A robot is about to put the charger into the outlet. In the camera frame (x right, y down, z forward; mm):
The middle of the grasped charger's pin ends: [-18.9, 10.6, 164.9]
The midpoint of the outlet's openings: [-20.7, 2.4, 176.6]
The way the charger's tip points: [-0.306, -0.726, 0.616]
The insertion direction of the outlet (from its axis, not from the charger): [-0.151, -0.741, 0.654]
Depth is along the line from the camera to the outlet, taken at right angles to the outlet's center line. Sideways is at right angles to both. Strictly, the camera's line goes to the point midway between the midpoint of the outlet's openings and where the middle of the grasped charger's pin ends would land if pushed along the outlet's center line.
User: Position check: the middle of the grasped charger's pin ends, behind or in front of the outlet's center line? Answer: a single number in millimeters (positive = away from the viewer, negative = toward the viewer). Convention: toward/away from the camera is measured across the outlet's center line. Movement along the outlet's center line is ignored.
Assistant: -3
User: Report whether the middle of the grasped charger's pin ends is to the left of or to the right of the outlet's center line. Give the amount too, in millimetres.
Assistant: 0 mm
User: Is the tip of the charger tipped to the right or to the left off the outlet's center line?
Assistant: left
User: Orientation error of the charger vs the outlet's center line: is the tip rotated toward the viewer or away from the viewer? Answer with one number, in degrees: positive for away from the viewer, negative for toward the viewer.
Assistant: -0.9
